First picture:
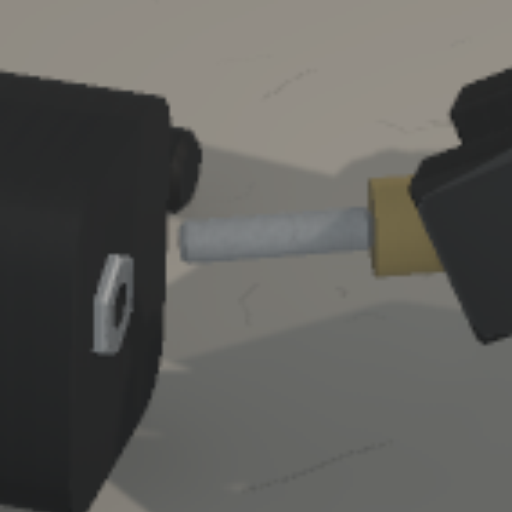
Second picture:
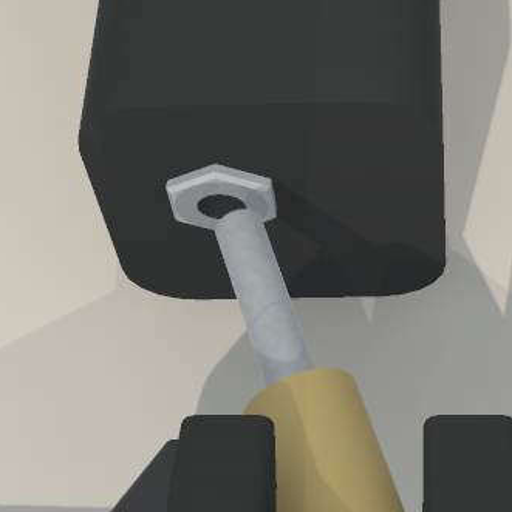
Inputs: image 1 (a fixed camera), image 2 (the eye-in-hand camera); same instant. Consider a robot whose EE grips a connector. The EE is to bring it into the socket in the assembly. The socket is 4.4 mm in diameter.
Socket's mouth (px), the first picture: (119, 305)
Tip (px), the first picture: (179, 243)
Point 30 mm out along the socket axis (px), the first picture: (430, 359)
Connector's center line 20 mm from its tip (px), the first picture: (393, 226)
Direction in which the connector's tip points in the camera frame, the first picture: [-1.00, 0.07, 0.02]
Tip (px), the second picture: (236, 219)
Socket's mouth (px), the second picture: (221, 206)
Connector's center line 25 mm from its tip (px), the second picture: (328, 486)
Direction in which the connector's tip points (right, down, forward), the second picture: [-0.33, -0.67, 0.66]
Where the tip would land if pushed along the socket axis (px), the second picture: (239, 169)
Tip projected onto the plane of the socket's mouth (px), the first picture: (128, 234)

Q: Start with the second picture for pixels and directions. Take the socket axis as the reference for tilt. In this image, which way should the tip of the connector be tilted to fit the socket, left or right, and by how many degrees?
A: Right, 19 degrees

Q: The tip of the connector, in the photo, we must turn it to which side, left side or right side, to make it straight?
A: right

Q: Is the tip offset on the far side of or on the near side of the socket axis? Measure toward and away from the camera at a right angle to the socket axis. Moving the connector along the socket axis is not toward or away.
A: Near side

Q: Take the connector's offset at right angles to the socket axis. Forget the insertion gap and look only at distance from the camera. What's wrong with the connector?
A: Too close to the camera.

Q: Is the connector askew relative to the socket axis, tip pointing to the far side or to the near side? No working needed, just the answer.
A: Far side

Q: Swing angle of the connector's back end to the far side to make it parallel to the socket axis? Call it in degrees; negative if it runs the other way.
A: +8

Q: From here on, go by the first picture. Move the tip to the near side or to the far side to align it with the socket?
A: Far side

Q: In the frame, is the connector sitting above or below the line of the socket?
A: Above

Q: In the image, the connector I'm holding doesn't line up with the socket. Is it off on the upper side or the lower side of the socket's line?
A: upper
